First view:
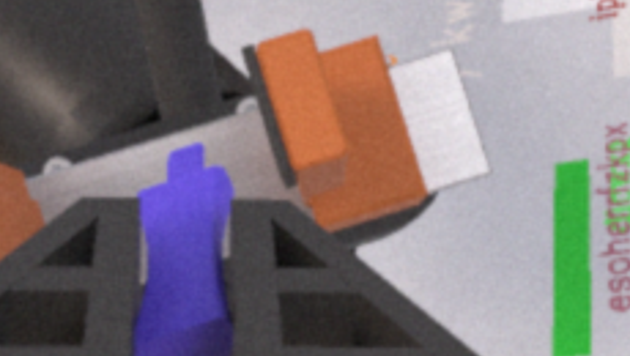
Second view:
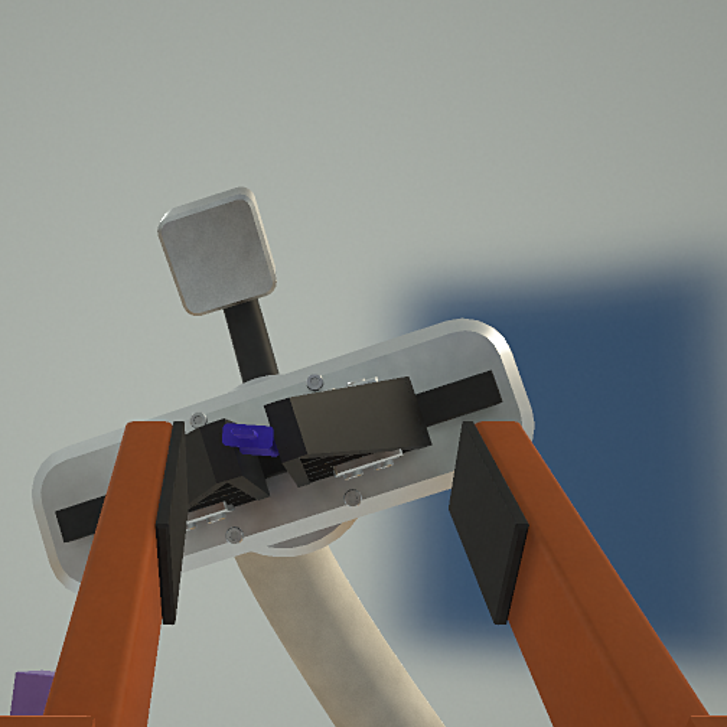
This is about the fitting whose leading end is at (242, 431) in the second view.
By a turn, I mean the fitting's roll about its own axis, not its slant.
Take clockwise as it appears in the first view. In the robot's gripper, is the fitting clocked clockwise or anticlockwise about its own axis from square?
anticlockwise
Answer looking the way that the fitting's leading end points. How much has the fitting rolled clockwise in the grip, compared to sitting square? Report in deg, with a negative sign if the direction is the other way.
-22
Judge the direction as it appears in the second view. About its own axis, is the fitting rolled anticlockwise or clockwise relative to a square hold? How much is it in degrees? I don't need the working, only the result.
clockwise, 22°
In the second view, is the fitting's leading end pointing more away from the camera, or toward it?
toward
